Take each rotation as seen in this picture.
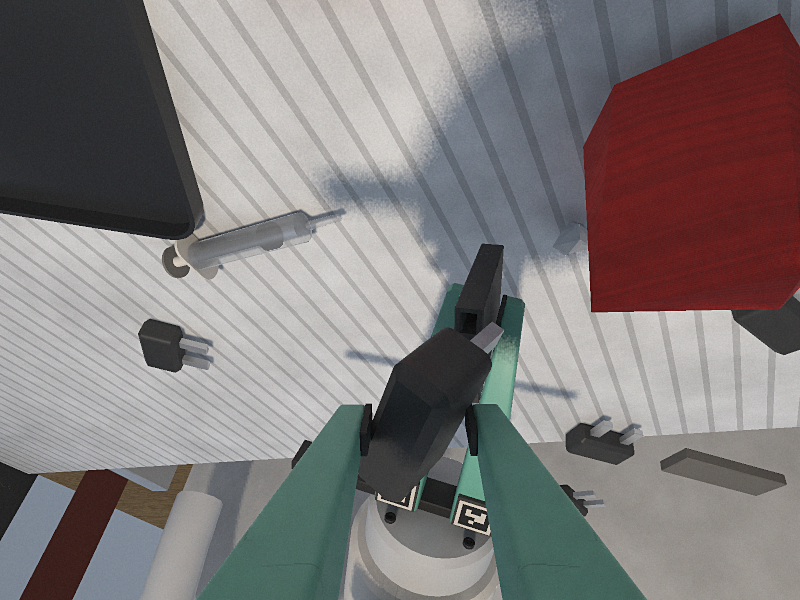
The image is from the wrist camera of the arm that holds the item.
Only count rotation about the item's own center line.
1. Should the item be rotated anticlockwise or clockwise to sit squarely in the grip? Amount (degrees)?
Anticlockwise, 21°
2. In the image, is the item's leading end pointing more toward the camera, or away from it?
Away
